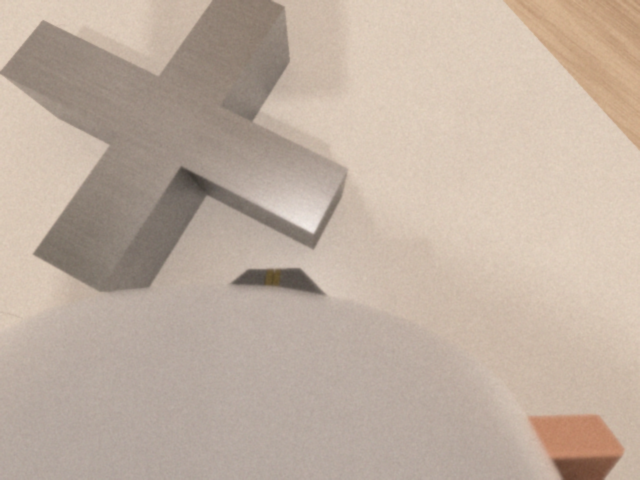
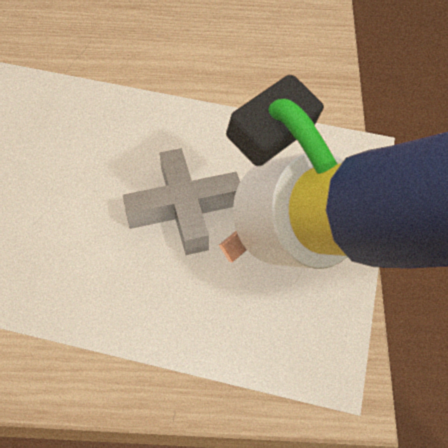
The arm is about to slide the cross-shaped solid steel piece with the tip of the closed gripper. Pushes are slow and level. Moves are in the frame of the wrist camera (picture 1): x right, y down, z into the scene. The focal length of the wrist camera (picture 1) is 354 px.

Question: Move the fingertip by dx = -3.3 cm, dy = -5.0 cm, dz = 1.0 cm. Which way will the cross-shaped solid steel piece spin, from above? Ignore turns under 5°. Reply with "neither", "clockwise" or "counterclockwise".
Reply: neither

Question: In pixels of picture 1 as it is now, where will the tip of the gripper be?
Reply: (166, 105)

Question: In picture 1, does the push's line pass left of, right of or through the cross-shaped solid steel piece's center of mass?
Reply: Through it
